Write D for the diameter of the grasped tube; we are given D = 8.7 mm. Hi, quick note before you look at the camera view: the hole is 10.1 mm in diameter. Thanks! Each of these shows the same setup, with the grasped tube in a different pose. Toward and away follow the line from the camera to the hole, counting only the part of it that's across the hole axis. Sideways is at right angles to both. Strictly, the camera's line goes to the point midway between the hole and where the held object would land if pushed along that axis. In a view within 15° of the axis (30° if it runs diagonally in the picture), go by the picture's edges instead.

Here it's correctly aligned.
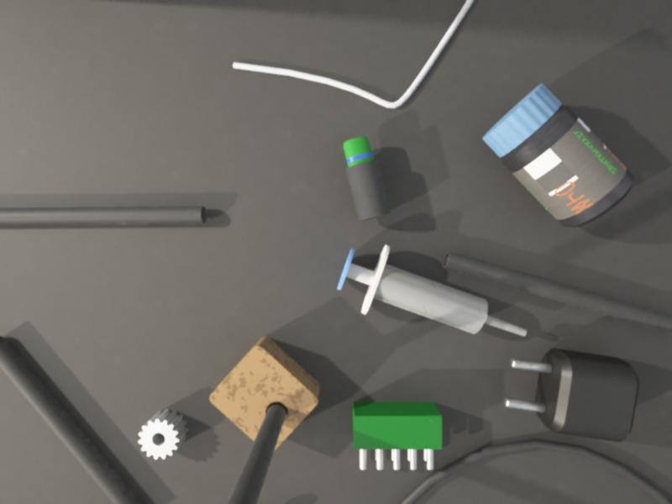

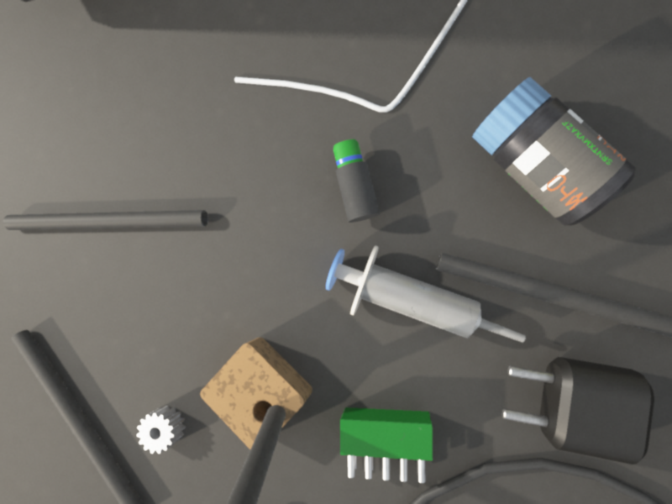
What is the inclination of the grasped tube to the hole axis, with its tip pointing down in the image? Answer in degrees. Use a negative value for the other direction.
-4

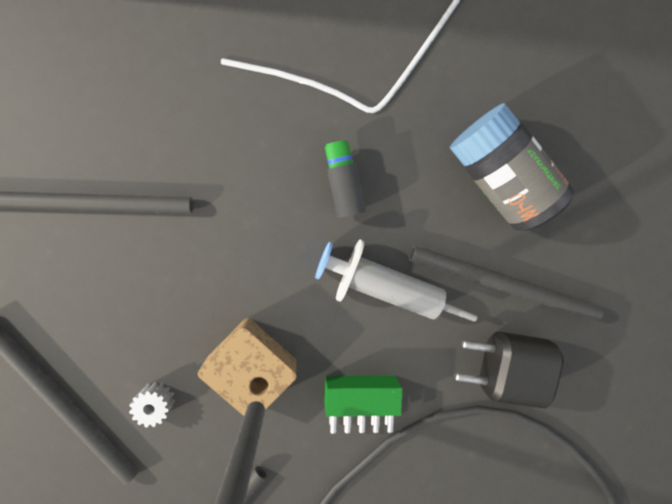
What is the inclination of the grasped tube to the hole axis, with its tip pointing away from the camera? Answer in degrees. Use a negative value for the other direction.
4

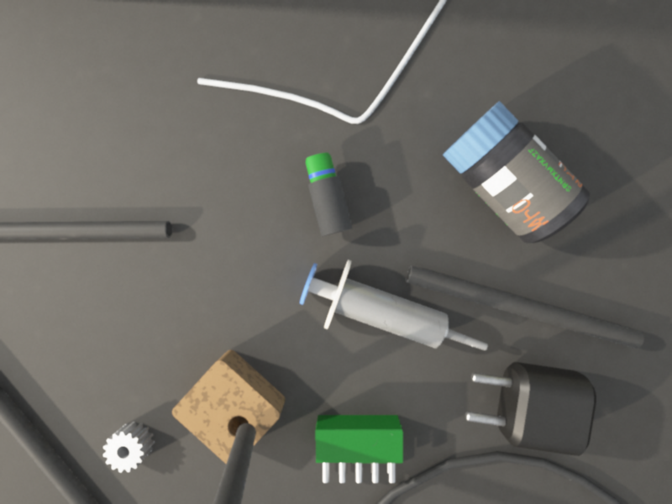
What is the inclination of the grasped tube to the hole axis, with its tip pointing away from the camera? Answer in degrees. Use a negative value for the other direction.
7

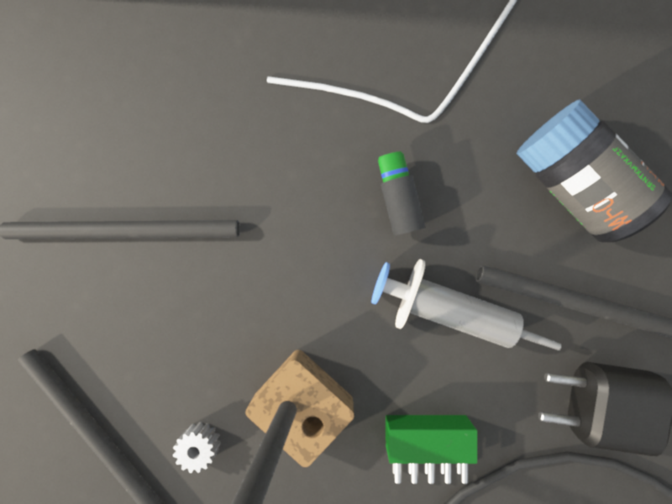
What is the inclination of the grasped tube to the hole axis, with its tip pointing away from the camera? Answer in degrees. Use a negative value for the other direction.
-2
